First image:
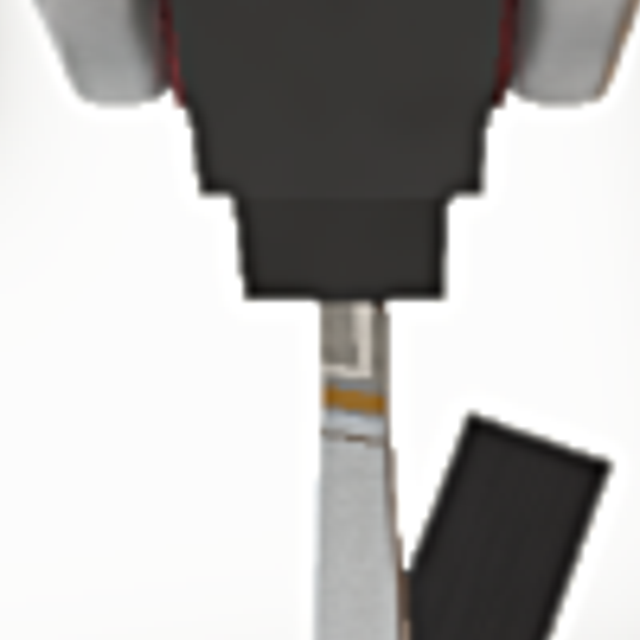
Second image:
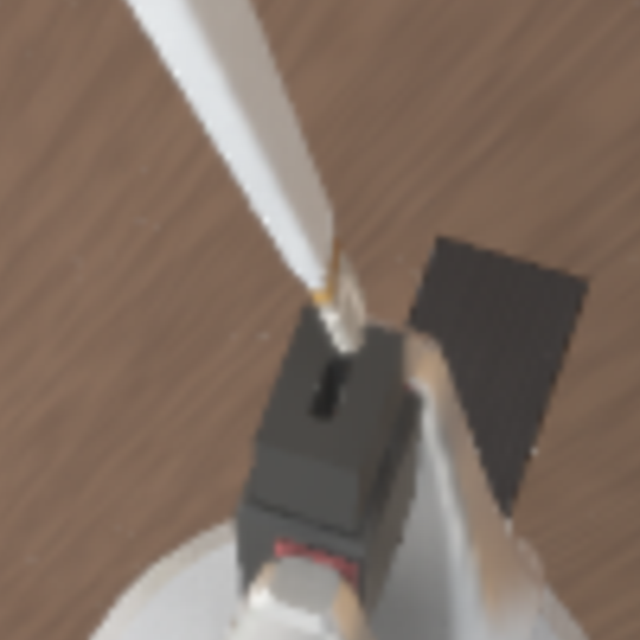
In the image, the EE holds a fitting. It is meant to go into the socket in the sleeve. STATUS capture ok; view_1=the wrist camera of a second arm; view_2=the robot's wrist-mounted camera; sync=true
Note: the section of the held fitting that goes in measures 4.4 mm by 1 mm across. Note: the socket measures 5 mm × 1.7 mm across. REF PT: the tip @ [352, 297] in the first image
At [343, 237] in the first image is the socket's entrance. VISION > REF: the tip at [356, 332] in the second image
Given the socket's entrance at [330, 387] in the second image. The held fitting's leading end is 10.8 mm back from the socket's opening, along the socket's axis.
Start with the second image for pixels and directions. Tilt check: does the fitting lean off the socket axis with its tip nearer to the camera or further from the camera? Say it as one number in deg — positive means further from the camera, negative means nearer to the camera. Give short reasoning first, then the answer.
Tip at [356, 332]
30 mm back along its center line: [243, 99]
If it were straight, that would be at [364, 130]
The difference has a component of 38.3 px further from the camera
At about 15.4 px/mm, that's 38.3 / 15.4 = 2.5 mm
Its rear end leans asin(2.5 / 30) = 5° that way, so its tip points nearer to the camera
=> -5

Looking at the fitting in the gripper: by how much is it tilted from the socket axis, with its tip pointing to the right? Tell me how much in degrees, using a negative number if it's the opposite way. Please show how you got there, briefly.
Tip at [356, 332]
30 mm back along its center line: [243, 99]
If it were straight, that would be at [364, 130]
The difference has a component of 121.9 px to the left
At about 17.03 px/mm, that's 121.9 / 17.03 = 7.2 mm
Its rear end leans asin(7.2 / 30) = 14° that way, so its tip points to the right
=> 14

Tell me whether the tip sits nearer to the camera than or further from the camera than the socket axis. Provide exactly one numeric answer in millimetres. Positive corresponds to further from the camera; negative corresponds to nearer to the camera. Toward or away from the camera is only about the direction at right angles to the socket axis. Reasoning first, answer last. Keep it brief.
The second image: tip at [356, 332], socket at [330, 387]
The first image: tip at [352, 297], socket at [343, 237]
Let g be the gap along the axis, d the offset away from the second image's camera, and s the offset to the right in the second image
s ≈ 1.8 mm
In the second image it looks 3.9 mm out along the axis: 0.37 g + 0.93 d - 0.01 s = 3.9
In the first image it looks 0.5 mm across the axis (right is positive): 0.95 d + 0.32 s = 0.5
Solving: g = 10.8 mm, d = -0.1 mm
=> -0.1

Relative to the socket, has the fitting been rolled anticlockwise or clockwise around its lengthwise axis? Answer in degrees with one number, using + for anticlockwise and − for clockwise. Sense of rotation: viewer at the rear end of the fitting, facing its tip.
11

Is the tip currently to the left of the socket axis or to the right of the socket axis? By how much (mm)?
1.8 mm right

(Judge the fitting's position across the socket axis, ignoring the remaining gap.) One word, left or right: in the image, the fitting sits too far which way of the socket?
right

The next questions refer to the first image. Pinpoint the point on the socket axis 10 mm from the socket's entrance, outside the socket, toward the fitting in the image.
[345, 317]

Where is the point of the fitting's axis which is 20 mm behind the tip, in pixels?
[356, 496]

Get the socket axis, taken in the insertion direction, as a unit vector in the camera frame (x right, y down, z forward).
[0.00, -0.25, -0.97]

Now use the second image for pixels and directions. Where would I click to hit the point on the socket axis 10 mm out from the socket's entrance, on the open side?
[331, 334]

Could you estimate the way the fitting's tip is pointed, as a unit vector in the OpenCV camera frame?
[0.31, 0.34, 0.89]

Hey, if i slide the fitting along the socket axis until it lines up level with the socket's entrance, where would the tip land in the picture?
[354, 389]

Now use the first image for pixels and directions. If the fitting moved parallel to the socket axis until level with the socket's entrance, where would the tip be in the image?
[351, 209]
